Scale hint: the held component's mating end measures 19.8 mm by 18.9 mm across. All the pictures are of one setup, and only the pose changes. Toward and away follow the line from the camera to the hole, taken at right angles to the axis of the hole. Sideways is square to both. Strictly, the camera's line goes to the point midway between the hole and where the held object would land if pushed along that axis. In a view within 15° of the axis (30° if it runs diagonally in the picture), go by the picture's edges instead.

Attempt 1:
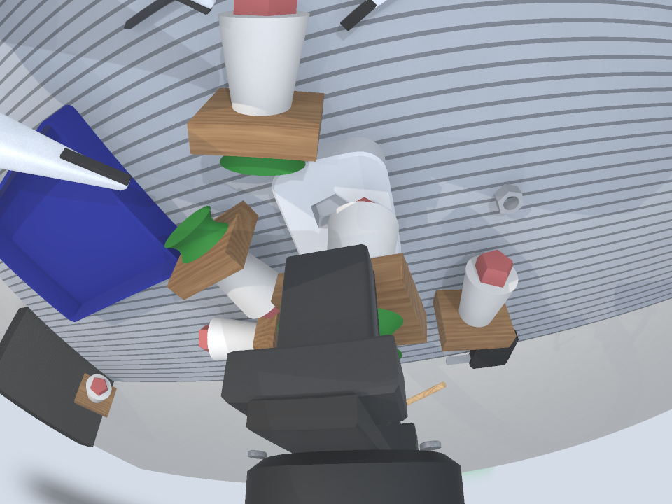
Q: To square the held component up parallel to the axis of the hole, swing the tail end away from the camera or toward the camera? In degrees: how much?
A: Toward, 6°
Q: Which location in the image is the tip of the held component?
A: x=364, y=212
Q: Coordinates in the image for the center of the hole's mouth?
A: x=333, y=213
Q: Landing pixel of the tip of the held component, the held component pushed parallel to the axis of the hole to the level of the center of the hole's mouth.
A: x=364, y=209
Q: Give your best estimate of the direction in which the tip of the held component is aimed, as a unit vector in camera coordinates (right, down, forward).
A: [0.12, -0.75, 0.65]

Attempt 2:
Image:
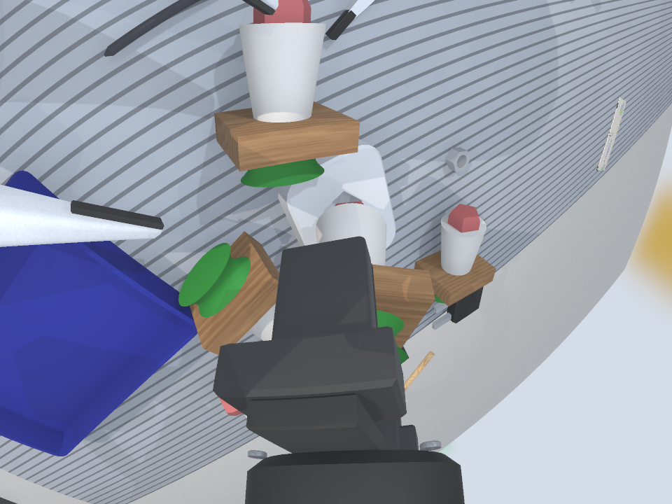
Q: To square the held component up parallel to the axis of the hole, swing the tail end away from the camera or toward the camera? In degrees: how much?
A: Away, 10°
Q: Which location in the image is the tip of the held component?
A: x=350, y=214
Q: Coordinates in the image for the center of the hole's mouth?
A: x=343, y=211
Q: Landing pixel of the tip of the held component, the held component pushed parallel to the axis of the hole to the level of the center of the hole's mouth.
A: x=338, y=204
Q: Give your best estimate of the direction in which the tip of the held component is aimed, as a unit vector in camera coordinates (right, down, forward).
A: [0.00, -0.74, 0.67]

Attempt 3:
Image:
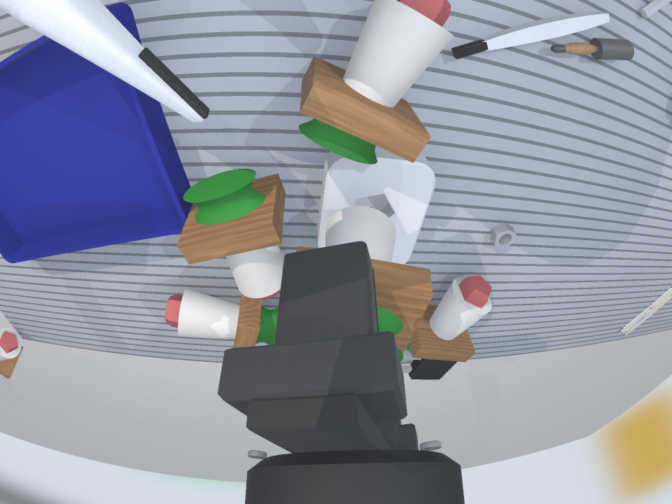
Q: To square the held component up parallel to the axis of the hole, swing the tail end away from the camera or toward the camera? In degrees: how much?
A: Away, 3°
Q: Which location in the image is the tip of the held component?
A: x=361, y=220
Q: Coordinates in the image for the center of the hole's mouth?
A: x=372, y=211
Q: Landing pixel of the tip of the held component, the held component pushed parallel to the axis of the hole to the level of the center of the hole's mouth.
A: x=360, y=211
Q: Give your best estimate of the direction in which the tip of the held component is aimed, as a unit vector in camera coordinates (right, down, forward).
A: [0.11, -0.67, 0.74]

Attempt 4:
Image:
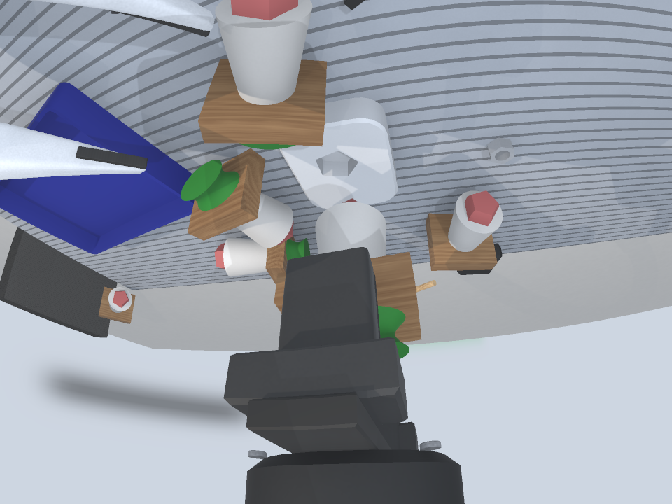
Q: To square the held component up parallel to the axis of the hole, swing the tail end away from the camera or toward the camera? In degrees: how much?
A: Away, 17°
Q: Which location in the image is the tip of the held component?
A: x=350, y=213
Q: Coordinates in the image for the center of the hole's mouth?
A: x=336, y=165
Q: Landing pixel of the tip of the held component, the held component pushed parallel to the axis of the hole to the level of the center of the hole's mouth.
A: x=349, y=163
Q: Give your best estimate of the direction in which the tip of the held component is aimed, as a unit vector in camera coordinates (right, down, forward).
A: [0.00, -0.74, 0.67]

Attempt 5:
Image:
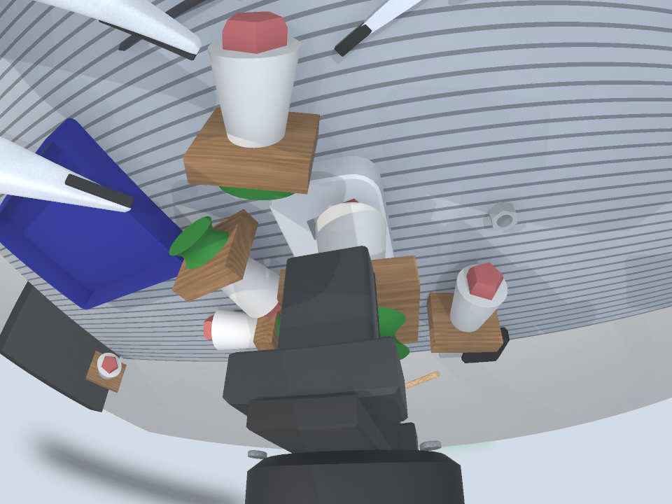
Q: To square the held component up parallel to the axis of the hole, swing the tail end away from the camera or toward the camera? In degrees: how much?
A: Away, 1°
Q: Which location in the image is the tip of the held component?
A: x=350, y=213
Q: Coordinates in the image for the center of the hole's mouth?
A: x=328, y=228
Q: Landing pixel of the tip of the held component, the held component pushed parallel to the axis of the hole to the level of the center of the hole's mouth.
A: x=350, y=212
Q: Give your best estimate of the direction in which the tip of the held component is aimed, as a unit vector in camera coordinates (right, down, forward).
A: [0.00, -0.74, 0.67]

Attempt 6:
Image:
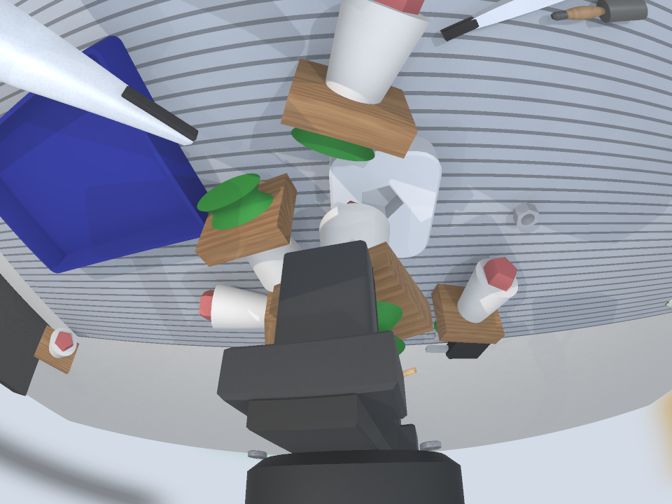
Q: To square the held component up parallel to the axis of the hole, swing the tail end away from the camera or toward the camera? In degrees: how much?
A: Away, 2°
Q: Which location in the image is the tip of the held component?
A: x=354, y=215
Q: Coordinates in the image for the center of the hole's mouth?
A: x=380, y=203
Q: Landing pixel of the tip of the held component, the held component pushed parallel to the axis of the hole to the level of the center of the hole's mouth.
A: x=354, y=202
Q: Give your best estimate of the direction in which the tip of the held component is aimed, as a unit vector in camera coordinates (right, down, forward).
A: [0.04, -0.72, 0.69]

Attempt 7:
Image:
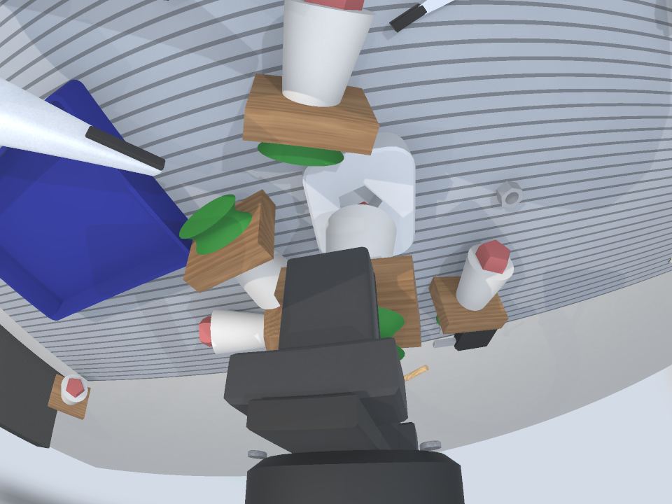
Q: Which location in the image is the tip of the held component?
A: x=362, y=216
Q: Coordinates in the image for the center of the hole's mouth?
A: x=359, y=204
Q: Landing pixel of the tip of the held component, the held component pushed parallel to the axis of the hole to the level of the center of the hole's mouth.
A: x=359, y=205
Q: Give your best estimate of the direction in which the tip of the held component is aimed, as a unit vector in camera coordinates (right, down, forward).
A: [0.10, -0.72, 0.69]
